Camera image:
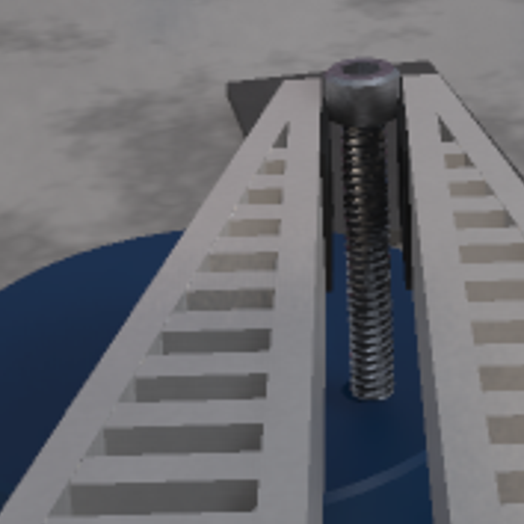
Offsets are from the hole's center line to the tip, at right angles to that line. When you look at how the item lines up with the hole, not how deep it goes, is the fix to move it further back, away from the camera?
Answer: Yes

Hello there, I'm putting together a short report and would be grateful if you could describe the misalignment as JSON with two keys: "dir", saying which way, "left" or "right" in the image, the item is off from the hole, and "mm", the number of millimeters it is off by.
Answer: {"dir": "right", "mm": 0.7}

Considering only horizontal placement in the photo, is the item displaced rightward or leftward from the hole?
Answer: It's displaced rightward.
